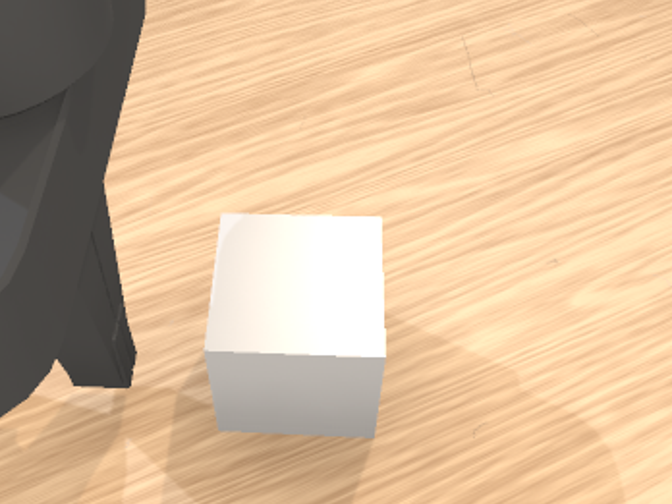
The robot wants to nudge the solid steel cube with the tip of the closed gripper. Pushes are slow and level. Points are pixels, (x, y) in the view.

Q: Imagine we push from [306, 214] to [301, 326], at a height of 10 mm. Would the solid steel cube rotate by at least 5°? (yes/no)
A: no
